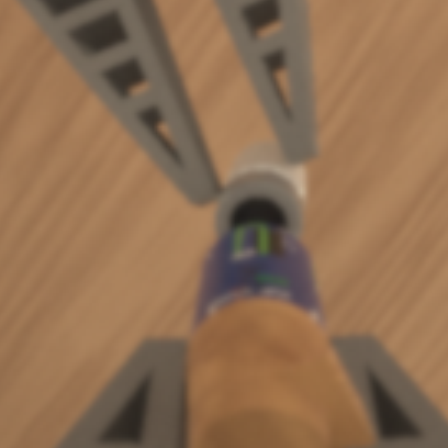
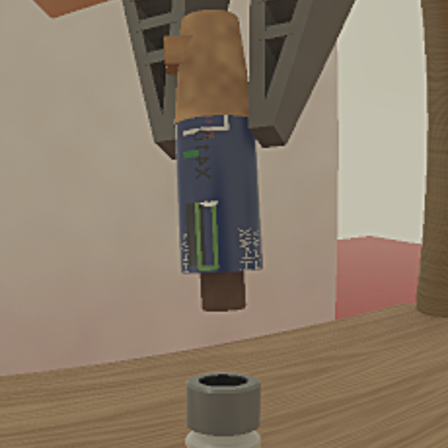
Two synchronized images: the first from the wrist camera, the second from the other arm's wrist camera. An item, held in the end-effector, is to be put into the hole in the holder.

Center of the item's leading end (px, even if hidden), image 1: (257,260)
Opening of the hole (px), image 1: (258,224)
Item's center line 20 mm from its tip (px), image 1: (259,343)
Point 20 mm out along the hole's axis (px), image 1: (245,288)
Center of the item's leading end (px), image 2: (223,309)
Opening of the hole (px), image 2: (223,380)
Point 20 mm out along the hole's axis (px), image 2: (223,222)
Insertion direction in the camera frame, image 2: [0.00, 0.99, -0.12]
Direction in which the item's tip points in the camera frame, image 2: [0.05, 0.99, -0.15]
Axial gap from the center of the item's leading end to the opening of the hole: 9 mm
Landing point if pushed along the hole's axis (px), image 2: (223,378)
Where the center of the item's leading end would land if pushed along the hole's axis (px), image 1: (262,233)
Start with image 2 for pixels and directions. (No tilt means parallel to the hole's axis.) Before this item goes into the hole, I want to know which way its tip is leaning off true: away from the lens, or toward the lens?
Toward the lens
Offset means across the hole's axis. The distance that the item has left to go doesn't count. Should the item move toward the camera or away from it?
toward
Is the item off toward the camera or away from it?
away
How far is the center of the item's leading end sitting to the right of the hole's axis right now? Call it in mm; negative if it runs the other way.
0
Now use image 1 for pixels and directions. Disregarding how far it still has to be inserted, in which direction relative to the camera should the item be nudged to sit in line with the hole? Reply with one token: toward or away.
toward
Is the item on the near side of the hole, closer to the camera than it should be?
No
